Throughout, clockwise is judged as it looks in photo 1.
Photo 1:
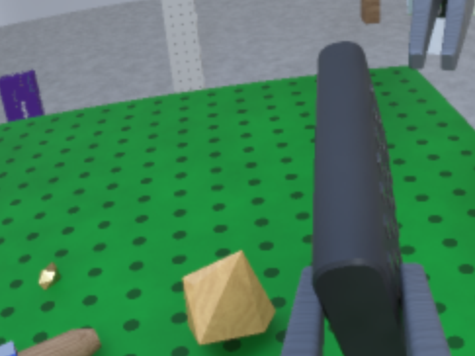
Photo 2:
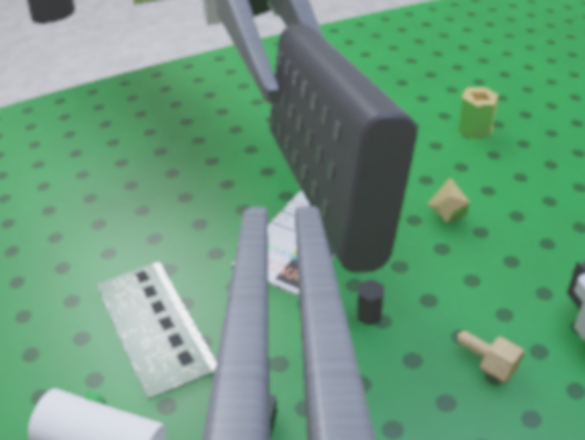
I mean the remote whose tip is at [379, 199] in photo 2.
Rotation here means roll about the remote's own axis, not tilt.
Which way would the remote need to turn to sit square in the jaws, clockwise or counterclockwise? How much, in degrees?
12 deg clockwise

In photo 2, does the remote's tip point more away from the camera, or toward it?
toward
